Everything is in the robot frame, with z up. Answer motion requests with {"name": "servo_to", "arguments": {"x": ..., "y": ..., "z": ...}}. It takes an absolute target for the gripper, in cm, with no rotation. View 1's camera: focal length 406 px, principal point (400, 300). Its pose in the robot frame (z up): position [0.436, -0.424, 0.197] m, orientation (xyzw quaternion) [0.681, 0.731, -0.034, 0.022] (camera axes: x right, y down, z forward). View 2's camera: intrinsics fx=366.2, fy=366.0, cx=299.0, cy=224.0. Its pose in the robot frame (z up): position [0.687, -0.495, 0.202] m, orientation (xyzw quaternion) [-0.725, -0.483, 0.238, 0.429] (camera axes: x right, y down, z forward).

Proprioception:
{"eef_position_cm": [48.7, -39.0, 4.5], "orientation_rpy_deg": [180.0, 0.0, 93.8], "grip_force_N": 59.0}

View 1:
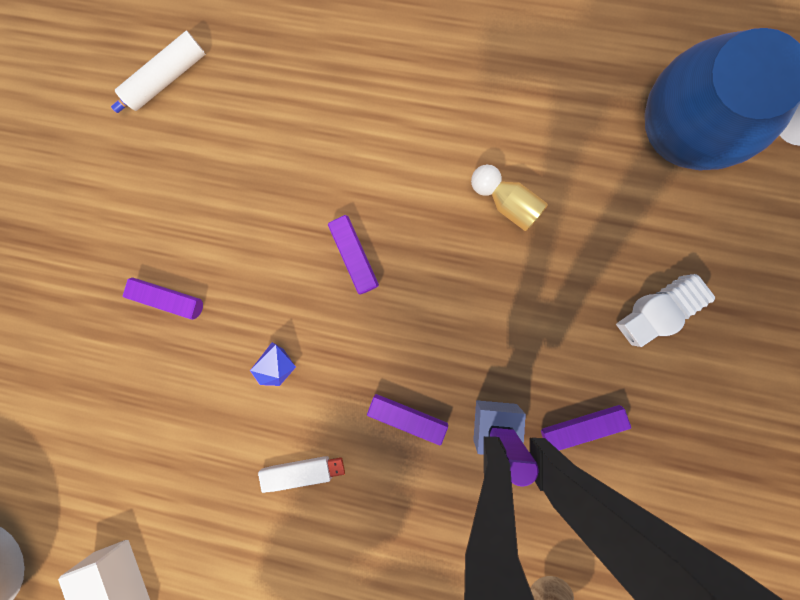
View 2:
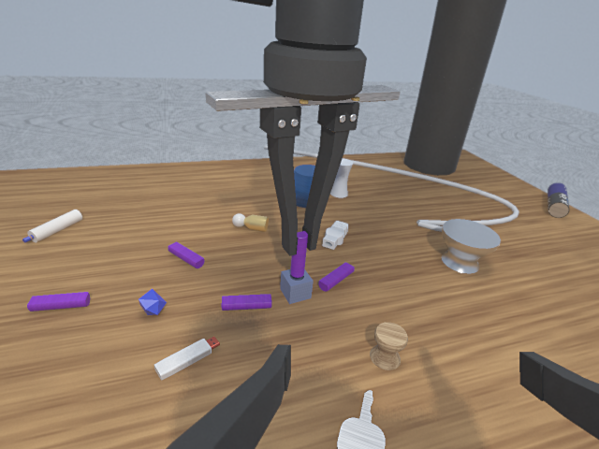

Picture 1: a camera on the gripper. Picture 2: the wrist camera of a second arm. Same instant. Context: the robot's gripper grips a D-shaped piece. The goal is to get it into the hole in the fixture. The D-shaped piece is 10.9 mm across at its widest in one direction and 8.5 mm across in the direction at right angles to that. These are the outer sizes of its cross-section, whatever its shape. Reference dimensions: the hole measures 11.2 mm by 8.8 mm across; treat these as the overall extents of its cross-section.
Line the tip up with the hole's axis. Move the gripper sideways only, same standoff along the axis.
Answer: {"name": "servo_to", "arguments": {"x": 48.7, "y": -39.0, "z": 4.5}}
